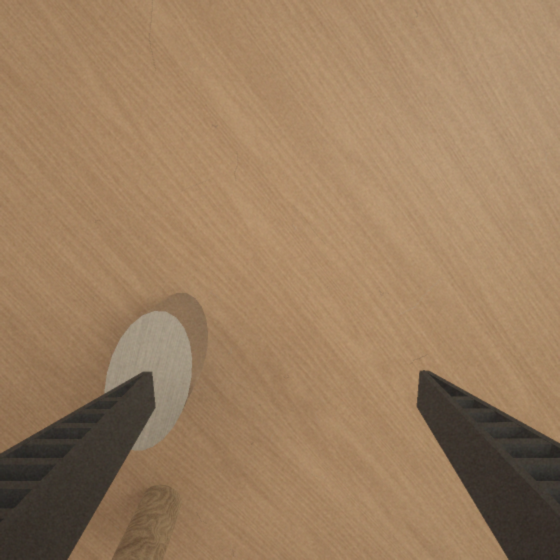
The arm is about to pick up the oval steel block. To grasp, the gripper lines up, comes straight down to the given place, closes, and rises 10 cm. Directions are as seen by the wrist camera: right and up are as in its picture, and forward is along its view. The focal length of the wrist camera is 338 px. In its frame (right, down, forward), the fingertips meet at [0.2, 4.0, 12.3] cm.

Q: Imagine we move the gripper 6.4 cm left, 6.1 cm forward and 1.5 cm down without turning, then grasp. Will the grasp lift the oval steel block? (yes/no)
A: yes

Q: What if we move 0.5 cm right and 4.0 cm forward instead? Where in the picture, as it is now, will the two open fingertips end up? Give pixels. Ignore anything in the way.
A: [195, 362] and [395, 362]

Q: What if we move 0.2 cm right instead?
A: [159, 389] and [423, 388]

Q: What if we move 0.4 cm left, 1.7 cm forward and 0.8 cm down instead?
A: [159, 395] and [390, 394]

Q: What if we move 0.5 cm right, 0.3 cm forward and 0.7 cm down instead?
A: [169, 406] and [426, 405]

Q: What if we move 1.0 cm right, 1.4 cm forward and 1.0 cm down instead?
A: [190, 404] and [428, 403]

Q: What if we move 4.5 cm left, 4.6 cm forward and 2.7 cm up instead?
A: [98, 306] and [289, 305]

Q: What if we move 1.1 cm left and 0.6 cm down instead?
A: [123, 404] and [387, 404]
